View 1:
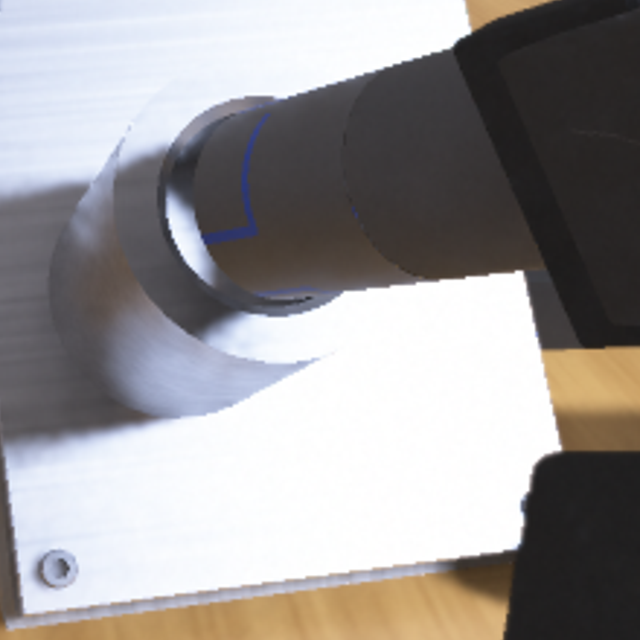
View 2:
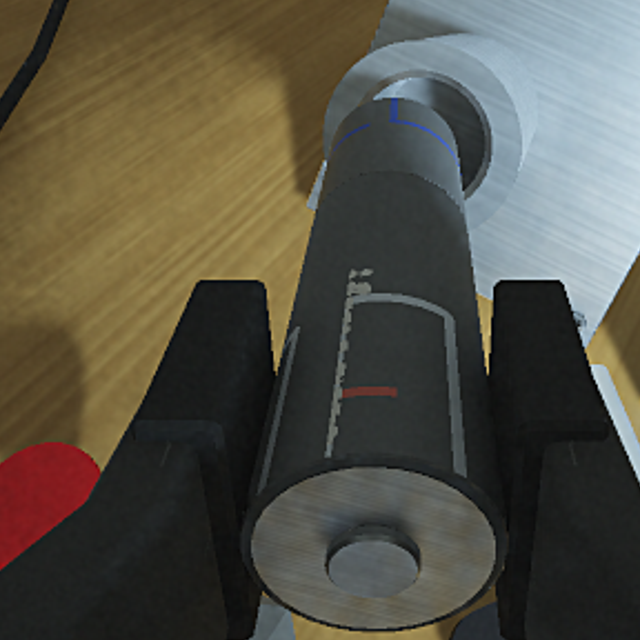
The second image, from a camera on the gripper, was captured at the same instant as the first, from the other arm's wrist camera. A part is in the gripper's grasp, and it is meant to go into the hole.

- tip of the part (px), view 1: (273, 202)
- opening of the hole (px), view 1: (269, 204)
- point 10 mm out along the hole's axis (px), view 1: (295, 180)
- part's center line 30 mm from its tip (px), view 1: (463, 162)
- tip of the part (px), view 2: (394, 155)
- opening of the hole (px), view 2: (419, 143)
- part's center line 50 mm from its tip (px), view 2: (383, 369)
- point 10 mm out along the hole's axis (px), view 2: (405, 154)
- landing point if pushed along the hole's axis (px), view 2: (405, 147)
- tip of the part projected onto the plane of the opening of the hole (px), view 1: (254, 220)
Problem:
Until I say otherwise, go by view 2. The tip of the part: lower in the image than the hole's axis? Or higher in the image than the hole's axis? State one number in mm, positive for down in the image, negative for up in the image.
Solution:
0.7
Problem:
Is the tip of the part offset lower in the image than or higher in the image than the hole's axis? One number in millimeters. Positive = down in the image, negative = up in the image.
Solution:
0.7
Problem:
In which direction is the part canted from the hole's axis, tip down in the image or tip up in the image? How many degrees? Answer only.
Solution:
up, 15°
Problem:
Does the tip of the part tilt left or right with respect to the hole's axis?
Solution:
left
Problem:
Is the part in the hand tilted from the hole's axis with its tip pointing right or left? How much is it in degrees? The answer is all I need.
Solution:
left, 13°
